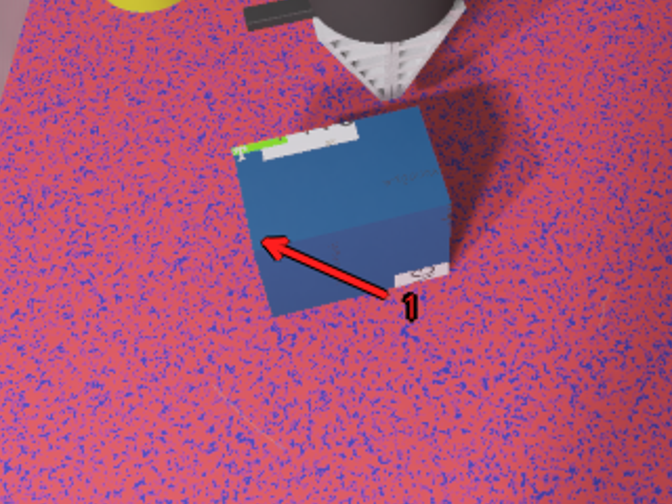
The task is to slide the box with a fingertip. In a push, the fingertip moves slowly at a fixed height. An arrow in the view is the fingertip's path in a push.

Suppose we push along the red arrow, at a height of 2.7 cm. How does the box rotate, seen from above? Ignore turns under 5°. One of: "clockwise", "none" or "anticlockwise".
clockwise
